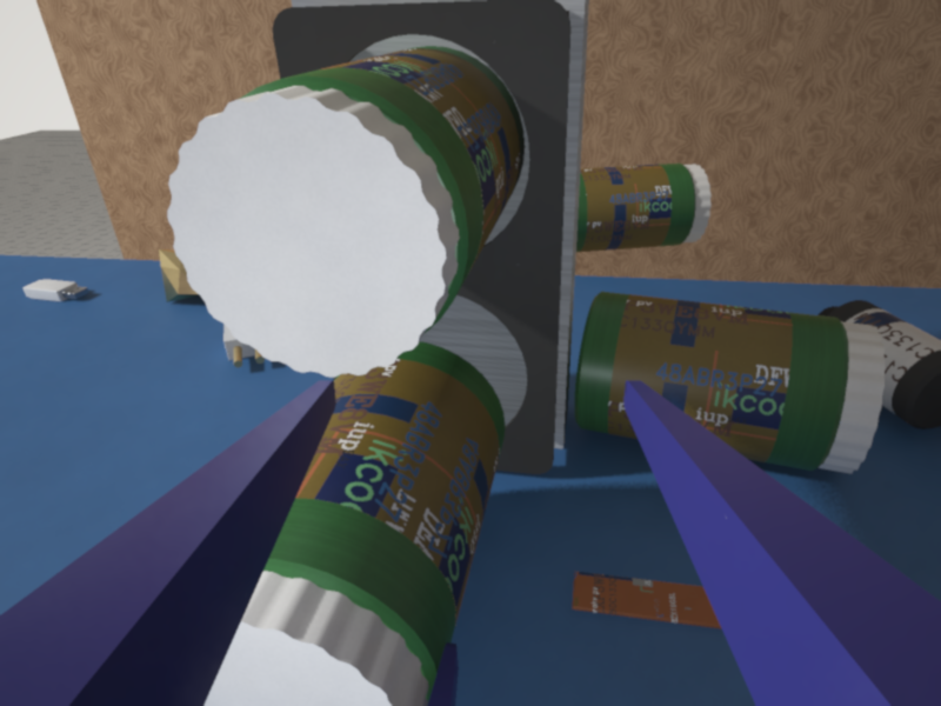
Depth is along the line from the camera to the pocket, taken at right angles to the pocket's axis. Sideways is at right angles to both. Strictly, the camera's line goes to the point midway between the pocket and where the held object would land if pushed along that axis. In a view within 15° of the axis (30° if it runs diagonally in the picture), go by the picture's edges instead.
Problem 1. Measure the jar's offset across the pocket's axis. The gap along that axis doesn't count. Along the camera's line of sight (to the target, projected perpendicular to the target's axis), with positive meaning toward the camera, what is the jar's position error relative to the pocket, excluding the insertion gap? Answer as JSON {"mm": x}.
{"mm": -1.9}
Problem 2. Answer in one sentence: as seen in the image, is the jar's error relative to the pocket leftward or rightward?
Its error is rightward.
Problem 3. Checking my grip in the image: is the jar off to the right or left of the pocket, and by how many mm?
Right, 0.8 mm
